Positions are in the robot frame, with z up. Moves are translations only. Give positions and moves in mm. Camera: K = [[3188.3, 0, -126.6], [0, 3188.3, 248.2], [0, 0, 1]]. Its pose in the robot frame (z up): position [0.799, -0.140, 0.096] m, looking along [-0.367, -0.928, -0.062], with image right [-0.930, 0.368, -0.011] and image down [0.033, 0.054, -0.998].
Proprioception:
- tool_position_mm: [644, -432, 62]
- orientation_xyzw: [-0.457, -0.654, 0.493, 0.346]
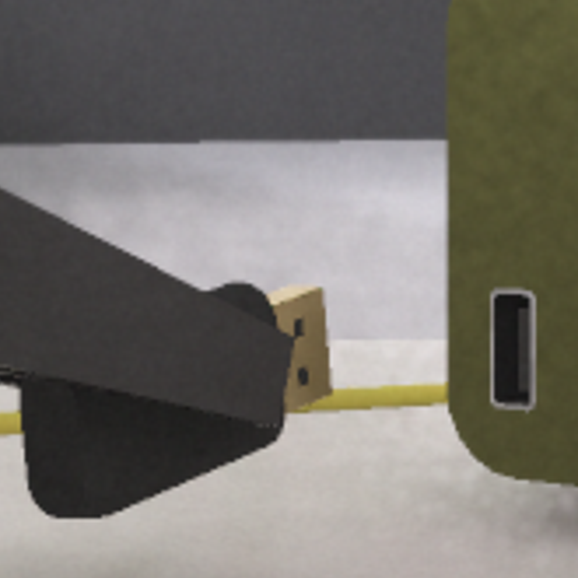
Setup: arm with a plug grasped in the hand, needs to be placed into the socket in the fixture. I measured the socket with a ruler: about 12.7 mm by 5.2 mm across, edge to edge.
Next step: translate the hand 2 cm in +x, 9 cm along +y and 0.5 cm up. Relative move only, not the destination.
[20, 90, 5]

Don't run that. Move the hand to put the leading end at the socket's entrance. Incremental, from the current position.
[-33, -12, -3]
